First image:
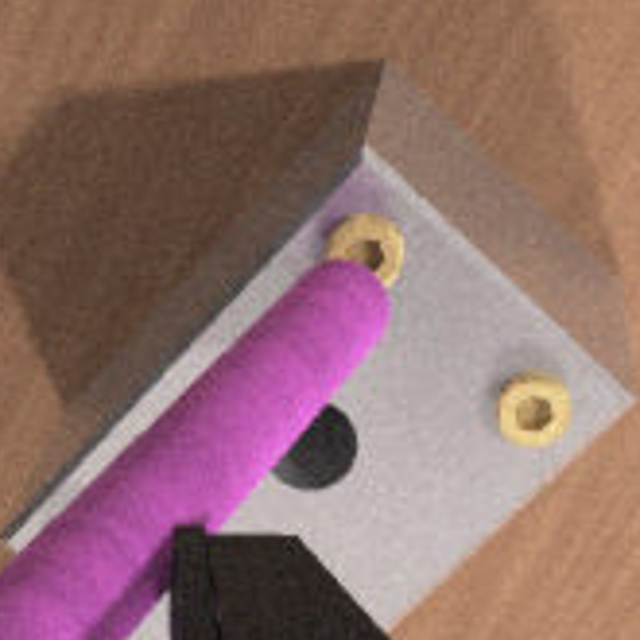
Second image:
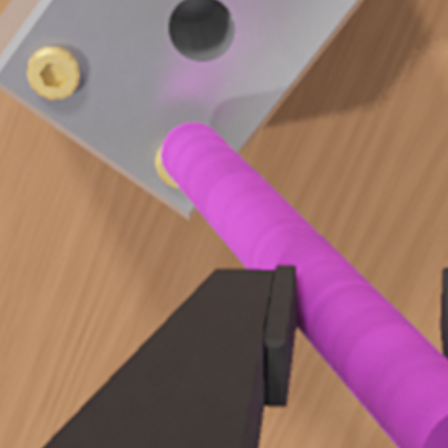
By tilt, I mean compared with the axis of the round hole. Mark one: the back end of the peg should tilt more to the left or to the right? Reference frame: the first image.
right
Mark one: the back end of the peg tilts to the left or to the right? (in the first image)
left
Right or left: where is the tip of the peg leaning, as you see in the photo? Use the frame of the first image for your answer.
right
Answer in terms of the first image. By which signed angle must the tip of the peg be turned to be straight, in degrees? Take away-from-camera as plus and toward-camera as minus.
+2°
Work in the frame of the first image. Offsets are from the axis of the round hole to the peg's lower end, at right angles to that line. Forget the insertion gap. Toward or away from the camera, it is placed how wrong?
Too much toward the camera
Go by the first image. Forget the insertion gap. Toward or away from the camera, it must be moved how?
Away from the camera
